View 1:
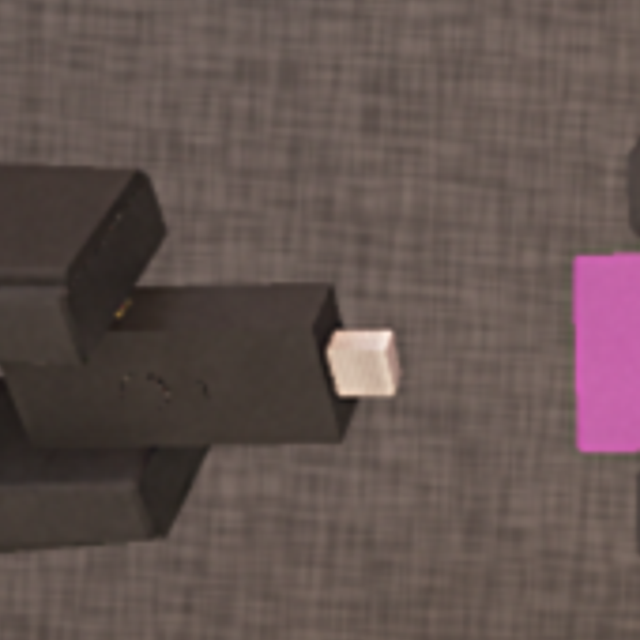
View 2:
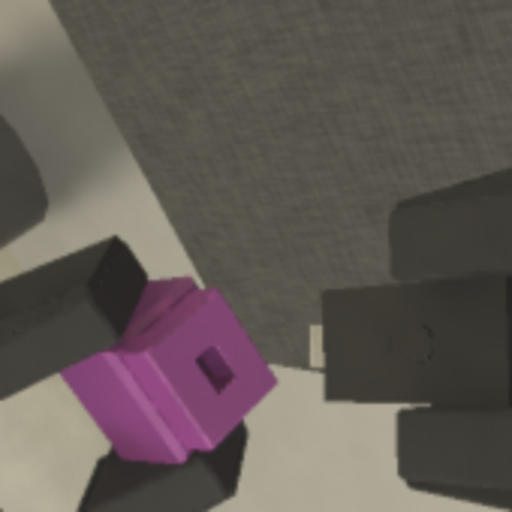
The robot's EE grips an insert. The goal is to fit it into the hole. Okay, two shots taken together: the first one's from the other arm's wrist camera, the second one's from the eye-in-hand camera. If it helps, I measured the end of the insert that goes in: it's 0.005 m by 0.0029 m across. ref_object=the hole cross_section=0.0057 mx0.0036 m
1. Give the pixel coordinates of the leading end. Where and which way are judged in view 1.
[393, 362]
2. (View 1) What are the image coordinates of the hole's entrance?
[588, 353]
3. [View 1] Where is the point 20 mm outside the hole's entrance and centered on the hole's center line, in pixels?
[363, 360]
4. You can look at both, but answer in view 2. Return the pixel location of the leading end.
[319, 345]
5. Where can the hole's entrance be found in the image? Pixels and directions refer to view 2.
[216, 368]
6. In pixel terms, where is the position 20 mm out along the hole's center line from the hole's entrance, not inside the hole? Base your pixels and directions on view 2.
[310, 366]
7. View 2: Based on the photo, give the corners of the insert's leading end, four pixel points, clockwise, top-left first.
[309, 325], [327, 325], [329, 365], [310, 366]
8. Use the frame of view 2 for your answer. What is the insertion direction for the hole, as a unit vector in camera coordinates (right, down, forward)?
[-0.69, 0.05, 0.72]
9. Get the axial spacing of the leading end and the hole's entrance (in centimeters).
1.84 cm
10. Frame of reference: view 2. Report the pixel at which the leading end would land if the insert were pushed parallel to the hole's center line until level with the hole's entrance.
[232, 349]
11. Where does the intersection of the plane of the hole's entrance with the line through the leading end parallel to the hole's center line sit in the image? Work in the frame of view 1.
[594, 357]
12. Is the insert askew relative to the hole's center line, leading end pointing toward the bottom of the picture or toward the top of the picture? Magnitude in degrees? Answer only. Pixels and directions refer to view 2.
Up, 1 degree
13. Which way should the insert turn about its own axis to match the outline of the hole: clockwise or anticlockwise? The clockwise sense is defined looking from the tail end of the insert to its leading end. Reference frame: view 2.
Anticlockwise
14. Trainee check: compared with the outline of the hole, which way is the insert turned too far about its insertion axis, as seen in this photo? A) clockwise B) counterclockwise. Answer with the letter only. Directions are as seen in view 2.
A
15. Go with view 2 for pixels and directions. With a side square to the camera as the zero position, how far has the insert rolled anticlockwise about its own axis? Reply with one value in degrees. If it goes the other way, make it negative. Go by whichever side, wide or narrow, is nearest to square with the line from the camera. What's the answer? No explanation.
0
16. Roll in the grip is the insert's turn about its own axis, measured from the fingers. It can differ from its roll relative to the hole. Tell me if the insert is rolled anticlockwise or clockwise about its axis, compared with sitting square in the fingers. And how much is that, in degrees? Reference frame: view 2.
0 degrees
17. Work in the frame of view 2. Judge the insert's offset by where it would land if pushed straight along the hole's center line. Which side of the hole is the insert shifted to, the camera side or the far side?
The far side, 2.7 mm.
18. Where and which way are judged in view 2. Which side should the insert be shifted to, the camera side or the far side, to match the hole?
The camera side, 2.7 mm.
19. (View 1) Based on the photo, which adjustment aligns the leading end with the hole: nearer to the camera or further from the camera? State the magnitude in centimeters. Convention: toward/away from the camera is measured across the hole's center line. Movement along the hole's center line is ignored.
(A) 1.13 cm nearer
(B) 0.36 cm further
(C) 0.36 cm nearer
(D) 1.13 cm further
C
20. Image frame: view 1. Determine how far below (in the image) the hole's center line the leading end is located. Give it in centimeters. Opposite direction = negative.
+0.03
